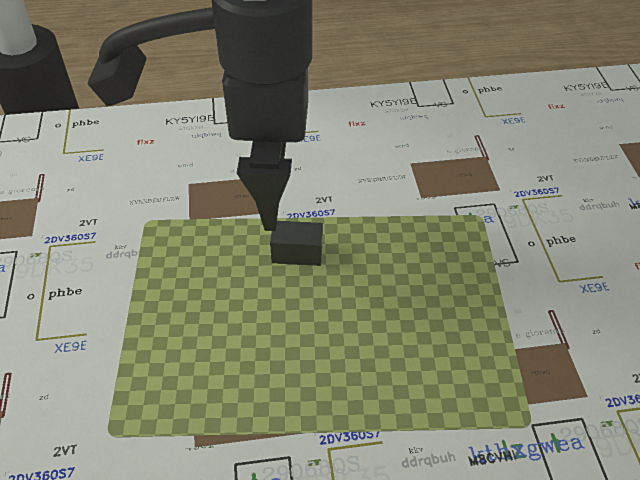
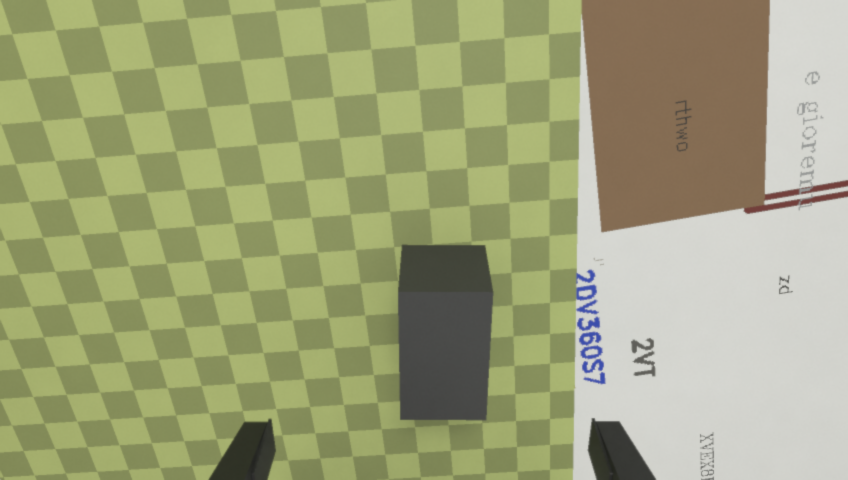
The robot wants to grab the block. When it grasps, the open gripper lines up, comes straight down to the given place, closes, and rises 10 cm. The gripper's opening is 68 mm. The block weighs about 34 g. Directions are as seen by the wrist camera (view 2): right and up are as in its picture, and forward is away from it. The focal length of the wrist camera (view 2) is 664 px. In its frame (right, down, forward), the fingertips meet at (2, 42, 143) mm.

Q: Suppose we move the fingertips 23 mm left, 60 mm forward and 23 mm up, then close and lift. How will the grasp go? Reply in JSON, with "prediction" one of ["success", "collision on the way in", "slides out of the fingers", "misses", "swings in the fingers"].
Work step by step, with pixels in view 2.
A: Open fingertips: (242, 301) and (464, 301)
Their height above the table: 17 mm
Way in: a finger hits the block at (466, 335).
Answer: {"prediction": "collision on the way in"}

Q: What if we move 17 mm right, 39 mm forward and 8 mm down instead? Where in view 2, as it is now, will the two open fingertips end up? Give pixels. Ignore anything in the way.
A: (367, 422) and (614, 422)

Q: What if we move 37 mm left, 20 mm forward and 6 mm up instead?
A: (143, 388) and (419, 387)

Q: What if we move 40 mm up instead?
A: (274, 251) and (589, 250)
